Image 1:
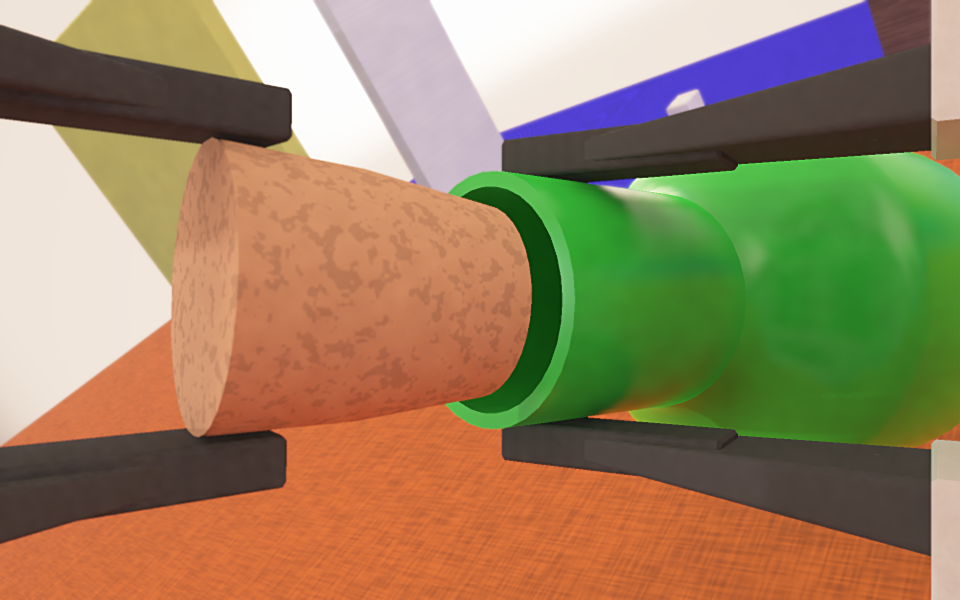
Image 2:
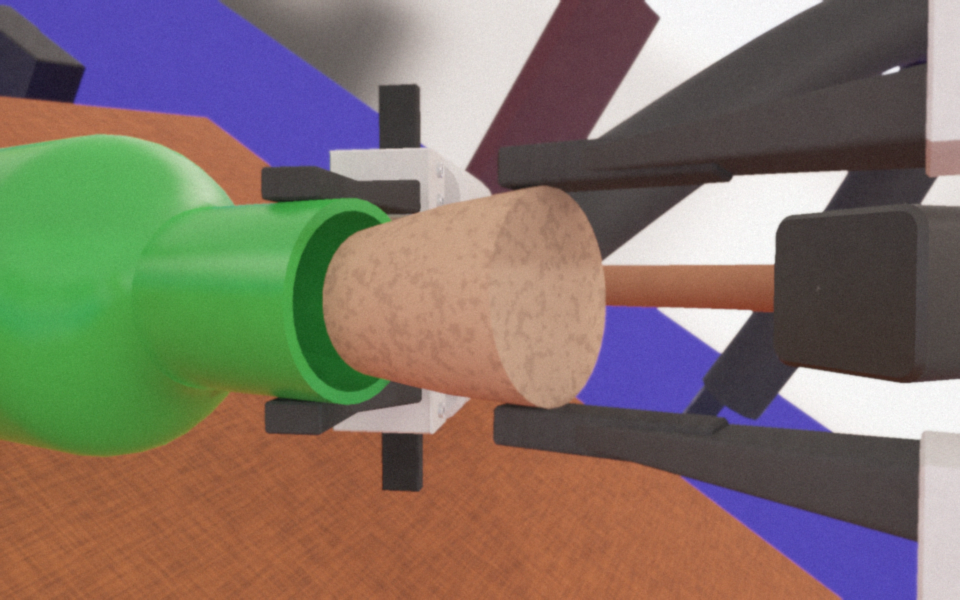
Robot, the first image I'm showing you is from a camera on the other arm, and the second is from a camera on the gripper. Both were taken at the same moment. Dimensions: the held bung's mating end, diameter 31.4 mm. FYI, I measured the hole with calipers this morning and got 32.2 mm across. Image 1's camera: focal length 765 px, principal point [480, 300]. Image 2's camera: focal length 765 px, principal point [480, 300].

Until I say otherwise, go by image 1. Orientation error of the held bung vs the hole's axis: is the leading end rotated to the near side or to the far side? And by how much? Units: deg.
7° to the near side
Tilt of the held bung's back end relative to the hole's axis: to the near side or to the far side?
far side
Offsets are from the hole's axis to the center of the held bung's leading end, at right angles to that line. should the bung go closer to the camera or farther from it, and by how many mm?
farther from the camera, 2 mm
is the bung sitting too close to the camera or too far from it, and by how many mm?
too close to the camera, 2 mm
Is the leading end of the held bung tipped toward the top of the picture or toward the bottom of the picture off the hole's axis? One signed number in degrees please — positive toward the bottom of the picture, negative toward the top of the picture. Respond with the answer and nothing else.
3
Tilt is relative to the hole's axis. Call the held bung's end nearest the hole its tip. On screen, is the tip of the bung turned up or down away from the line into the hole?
down
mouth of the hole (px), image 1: [482, 300]
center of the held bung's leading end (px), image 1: [475, 300]
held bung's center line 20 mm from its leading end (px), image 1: [338, 293]
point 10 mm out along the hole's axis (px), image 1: [424, 300]
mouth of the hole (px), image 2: [356, 301]
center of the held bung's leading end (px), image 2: [378, 302]
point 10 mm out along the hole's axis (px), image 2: [402, 302]
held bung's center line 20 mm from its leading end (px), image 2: [467, 299]
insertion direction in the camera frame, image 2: [-0.87, -0.02, 0.50]
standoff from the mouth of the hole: 3 mm
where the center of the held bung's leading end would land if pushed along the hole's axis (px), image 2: [365, 301]
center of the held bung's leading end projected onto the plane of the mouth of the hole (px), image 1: [492, 300]
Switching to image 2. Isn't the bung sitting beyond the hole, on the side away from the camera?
Yes
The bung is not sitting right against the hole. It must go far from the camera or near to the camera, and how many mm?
Near to the camera, by 2 mm.
